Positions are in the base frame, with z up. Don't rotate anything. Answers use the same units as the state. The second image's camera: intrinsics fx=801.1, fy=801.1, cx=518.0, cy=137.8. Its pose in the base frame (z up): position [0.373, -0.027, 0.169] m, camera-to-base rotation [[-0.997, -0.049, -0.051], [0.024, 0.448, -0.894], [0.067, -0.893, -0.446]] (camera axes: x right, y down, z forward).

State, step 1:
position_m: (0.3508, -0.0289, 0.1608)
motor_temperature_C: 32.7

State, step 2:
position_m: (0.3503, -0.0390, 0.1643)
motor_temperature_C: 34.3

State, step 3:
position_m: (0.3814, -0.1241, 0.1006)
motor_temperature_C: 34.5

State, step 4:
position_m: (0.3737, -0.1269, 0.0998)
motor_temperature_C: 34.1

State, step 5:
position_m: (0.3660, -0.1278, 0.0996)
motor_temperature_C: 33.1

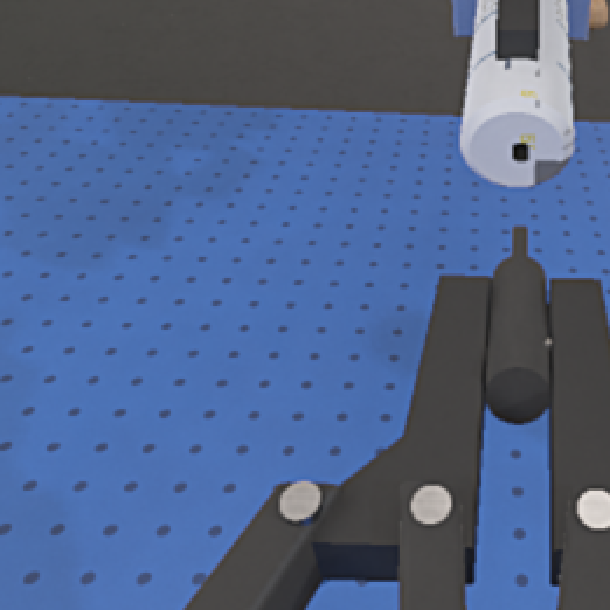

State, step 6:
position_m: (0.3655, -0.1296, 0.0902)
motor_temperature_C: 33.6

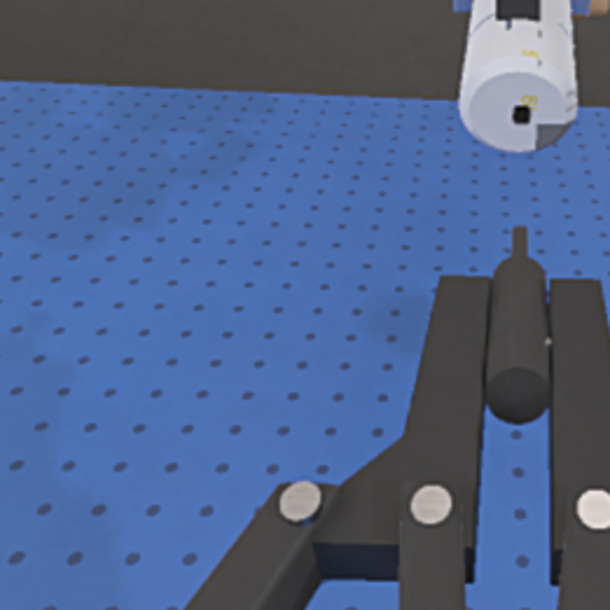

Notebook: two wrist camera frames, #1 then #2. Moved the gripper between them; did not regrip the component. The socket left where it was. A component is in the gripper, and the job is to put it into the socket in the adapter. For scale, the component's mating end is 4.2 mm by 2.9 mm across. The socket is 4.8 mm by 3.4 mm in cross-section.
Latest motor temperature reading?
33.6 C

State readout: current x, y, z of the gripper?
(0.3655, -0.1296, 0.0902)

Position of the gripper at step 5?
(0.3660, -0.1278, 0.0996)

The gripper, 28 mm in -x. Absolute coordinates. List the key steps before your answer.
Now at (0.3655, -0.1296, 0.0902)
Move by (-0.0280, 0.0000, 0.0000)
x: 0.3655 - 0.0280 = 0.3375
y: -0.1296 + 0.0000 = -0.1296
z: 0.0902 + 0.0000 = 0.0902
Final answer: (0.3375, -0.1296, 0.0902)
